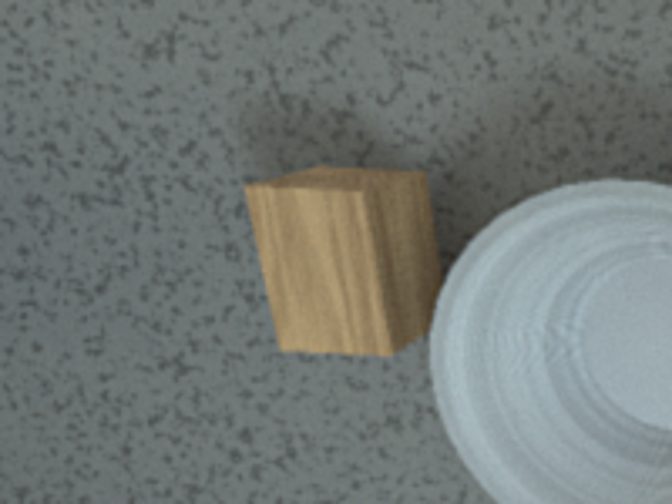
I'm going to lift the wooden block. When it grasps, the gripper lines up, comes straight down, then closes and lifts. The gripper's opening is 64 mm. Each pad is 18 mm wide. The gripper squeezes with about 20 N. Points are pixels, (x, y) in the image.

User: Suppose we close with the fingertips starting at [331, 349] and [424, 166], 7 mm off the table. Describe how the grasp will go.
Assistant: It's held firmly, and lifts cleanly.
